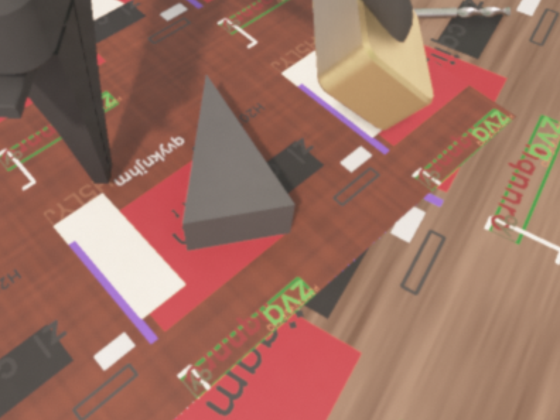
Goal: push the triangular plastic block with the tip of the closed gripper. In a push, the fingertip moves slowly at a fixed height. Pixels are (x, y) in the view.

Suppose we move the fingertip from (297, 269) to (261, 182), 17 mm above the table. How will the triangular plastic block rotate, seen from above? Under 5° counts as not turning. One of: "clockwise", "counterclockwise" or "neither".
counterclockwise
